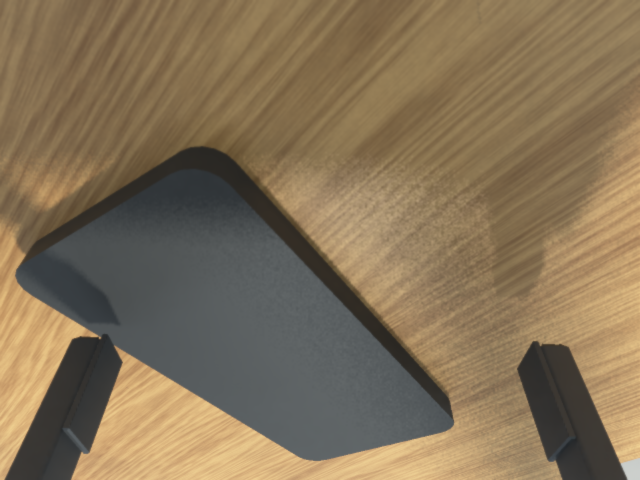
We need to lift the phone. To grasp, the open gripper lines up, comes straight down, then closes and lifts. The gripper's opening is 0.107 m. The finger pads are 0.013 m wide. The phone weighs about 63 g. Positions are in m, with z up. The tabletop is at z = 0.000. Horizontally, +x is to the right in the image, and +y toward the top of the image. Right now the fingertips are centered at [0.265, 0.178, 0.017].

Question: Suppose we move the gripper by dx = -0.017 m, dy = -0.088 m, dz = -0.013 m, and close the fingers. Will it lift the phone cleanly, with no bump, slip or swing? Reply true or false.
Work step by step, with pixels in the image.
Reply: Open fingertips: [150, 439] and [406, 443]
Their height above the table: 0.004 m
Way in: clear.
The fingers overlap it by 0.005 m from their tips.
They meet a corner or a slope.
That's too steep for friction to hold.
Answer: false

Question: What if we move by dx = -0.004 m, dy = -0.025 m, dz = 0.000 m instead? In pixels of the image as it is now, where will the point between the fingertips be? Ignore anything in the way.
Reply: [306, 397]

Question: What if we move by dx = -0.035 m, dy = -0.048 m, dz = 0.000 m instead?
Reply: [214, 429]

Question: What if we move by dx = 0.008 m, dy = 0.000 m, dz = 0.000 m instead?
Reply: [350, 351]

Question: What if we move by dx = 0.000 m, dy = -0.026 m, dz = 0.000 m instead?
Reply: [319, 398]

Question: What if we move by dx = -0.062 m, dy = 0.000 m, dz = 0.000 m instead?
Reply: [86, 348]
